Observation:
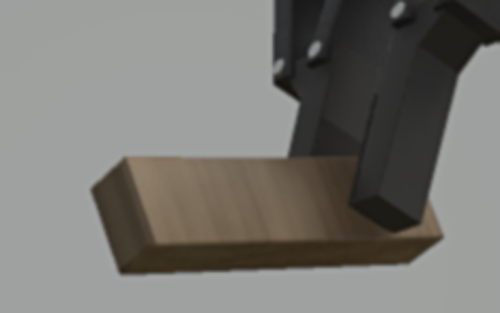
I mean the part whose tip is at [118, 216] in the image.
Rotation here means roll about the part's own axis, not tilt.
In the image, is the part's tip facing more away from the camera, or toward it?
Toward
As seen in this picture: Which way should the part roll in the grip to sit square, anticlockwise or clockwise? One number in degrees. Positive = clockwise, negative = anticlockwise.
+13.9
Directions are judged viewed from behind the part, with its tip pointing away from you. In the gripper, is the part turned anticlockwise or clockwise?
Clockwise
